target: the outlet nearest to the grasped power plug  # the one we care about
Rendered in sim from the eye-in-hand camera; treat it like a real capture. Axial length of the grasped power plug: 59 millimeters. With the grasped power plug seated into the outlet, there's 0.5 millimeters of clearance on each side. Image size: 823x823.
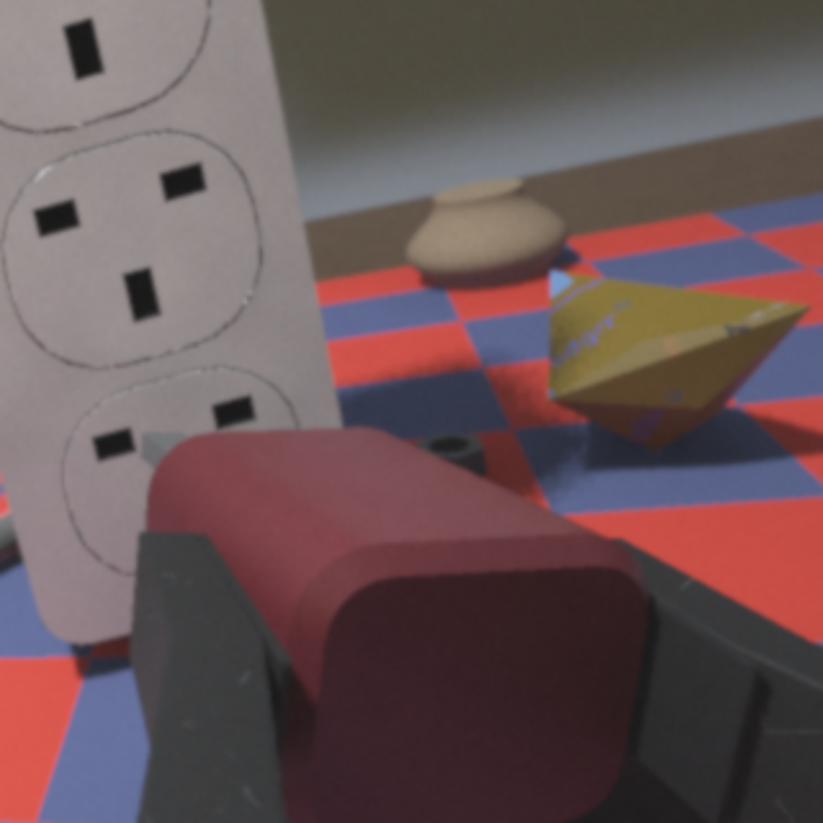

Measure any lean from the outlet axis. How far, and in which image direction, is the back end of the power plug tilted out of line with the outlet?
8° to the right
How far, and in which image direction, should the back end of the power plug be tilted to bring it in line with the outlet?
8° to the left
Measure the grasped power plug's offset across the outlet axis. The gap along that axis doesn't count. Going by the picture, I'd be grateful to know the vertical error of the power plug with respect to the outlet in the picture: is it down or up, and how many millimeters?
Up, 4.0 mm
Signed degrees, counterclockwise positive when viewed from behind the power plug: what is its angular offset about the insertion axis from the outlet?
-17
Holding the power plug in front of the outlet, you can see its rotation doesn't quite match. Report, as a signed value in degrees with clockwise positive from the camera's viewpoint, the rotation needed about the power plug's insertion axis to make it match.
-17 degrees
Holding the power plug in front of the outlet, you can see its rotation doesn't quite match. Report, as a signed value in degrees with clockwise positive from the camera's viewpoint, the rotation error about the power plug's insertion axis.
+17 degrees
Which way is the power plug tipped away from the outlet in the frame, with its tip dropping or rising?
dropping
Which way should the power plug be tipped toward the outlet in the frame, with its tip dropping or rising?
rising
